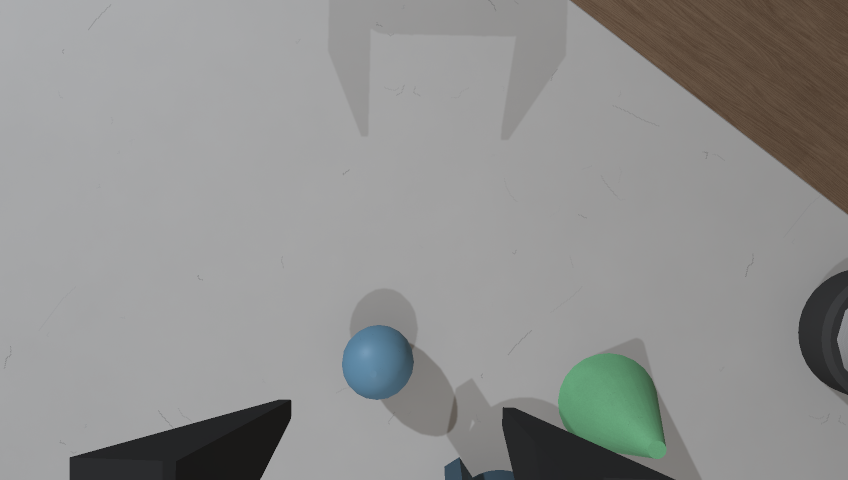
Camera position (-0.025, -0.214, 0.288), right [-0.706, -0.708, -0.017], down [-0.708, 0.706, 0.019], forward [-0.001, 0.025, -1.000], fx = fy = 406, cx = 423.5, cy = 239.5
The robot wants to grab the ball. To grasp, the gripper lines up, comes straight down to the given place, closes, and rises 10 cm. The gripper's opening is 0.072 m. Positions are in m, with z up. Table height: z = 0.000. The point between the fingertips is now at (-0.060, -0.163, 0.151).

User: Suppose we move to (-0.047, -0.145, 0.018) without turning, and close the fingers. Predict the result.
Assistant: It slips out as the fingers close.

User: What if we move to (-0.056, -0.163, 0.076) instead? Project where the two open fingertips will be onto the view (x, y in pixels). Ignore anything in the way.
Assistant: (334, 341) and (471, 346)

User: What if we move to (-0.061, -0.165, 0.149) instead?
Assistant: (300, 402) and (507, 409)
